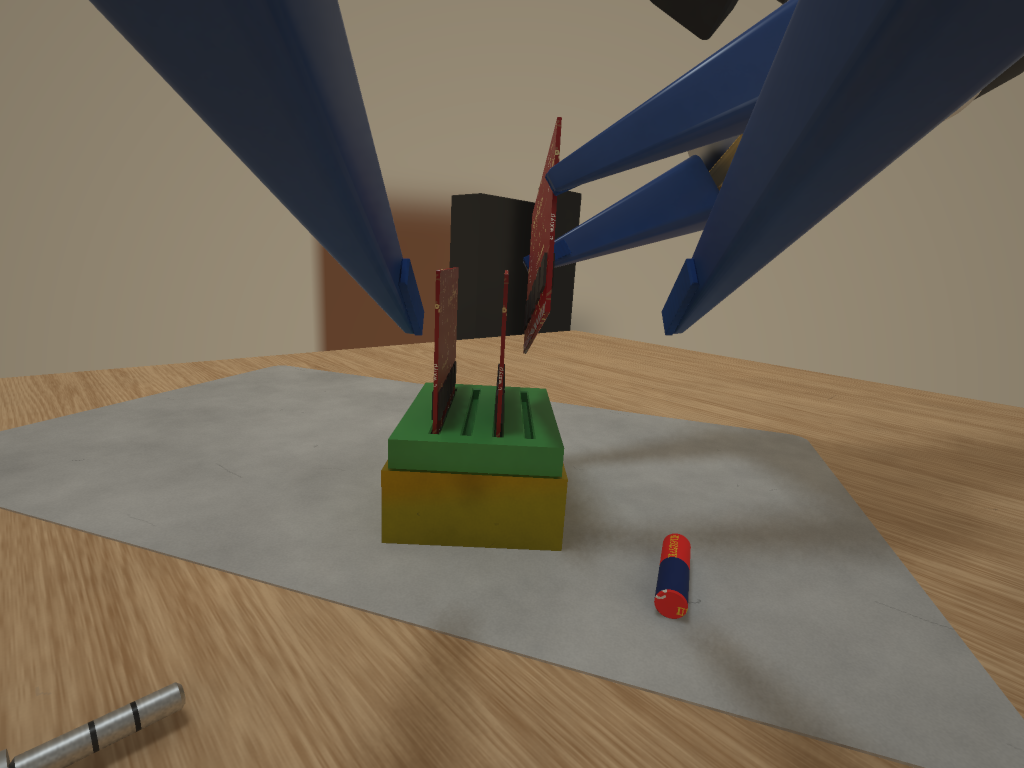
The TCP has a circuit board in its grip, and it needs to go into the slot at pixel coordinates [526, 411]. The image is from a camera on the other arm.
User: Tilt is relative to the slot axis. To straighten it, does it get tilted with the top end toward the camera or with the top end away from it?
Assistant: Top toward
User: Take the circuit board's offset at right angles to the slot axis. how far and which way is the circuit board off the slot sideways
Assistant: 1.3 mm right
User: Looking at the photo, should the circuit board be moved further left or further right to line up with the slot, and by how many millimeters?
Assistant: Further left, 1.3 mm
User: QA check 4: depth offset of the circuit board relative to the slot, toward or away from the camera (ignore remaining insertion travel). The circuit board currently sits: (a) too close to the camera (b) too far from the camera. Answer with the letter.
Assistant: a
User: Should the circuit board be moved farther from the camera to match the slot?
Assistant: Yes
